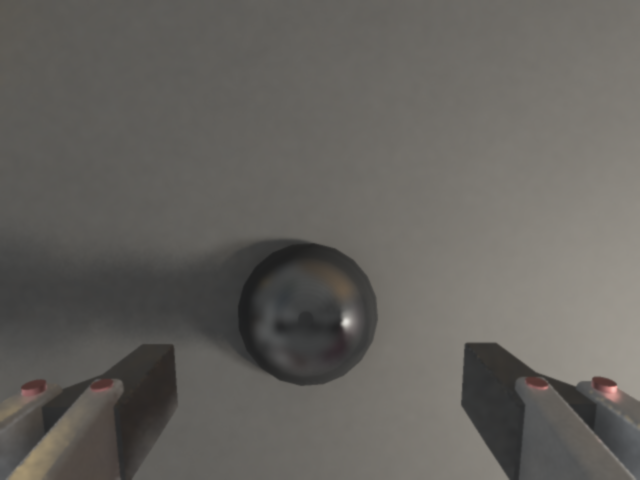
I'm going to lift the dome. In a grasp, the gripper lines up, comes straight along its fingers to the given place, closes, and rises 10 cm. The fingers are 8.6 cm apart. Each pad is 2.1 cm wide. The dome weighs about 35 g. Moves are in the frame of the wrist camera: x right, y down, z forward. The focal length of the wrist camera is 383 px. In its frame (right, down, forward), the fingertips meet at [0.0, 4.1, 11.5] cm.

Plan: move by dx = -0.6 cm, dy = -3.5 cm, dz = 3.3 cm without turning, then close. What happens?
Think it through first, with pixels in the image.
Open fingertips: [192, 255] and [414, 254]
Their height above the table: 2.3 cm
Way in: clear.
The fingers overlap it by 0.7 cm from their tips.
They meet a corner or a slope.
That's too steep for friction to hold.
Answer: It slips out of the fingers as they lift.
